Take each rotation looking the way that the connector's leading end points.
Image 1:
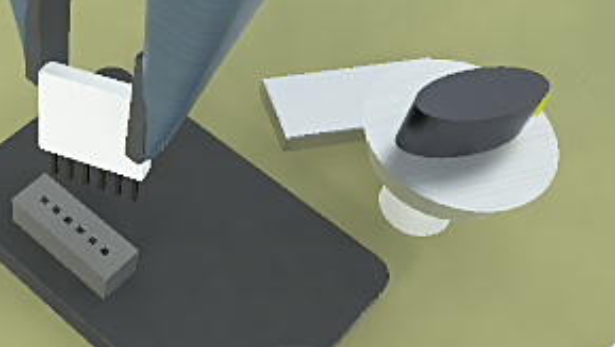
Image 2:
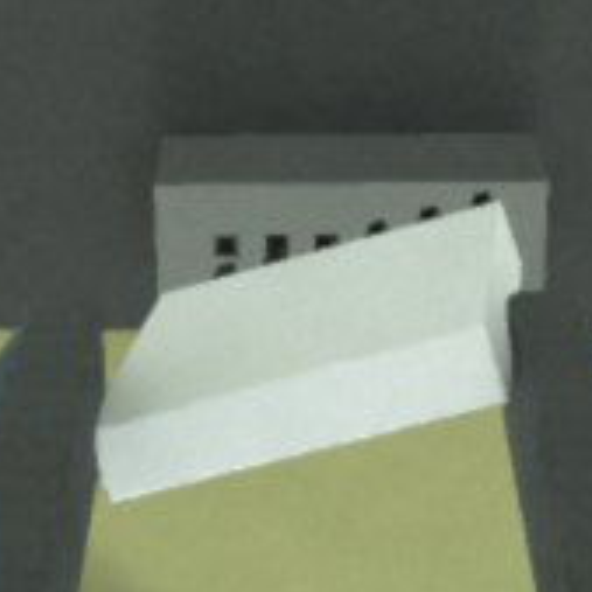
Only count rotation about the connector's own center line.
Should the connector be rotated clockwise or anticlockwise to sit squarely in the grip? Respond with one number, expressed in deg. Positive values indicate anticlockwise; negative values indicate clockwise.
-19
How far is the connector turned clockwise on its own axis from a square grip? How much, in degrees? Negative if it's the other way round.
-19
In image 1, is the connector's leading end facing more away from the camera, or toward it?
away
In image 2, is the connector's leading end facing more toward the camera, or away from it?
away
